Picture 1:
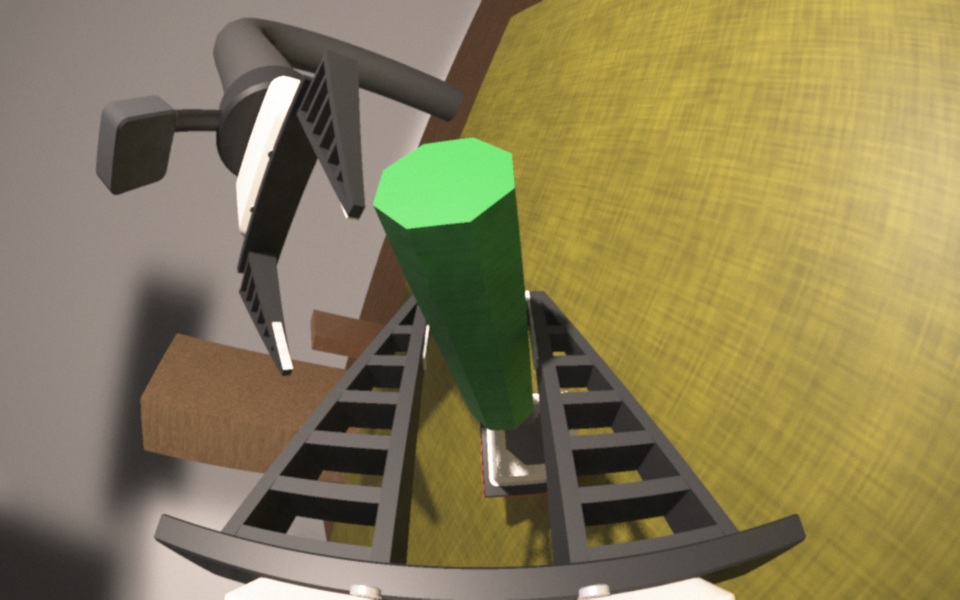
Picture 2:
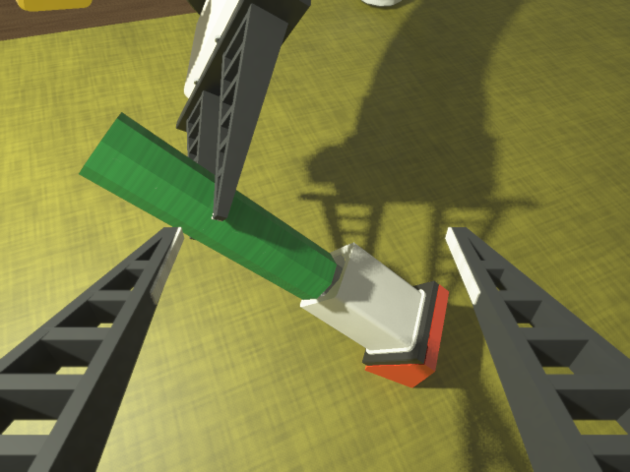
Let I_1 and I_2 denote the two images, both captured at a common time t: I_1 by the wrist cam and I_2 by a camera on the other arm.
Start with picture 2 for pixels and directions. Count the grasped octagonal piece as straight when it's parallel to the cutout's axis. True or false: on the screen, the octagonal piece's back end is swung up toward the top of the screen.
False
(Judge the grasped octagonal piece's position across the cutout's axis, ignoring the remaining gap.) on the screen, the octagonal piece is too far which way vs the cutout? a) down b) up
a
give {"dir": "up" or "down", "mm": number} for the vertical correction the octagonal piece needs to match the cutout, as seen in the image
{"dir": "up", "mm": 4}
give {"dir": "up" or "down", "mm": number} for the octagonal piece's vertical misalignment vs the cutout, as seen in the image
{"dir": "down", "mm": 4}
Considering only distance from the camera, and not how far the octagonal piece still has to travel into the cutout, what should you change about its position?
Move it farther from the camera
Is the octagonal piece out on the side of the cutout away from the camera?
No
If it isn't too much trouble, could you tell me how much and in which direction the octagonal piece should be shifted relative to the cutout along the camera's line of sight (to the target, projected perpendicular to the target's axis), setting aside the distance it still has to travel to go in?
20 mm away from the camera
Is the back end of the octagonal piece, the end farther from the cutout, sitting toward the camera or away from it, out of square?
Toward the camera
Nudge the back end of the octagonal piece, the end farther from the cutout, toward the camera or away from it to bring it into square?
Away from it
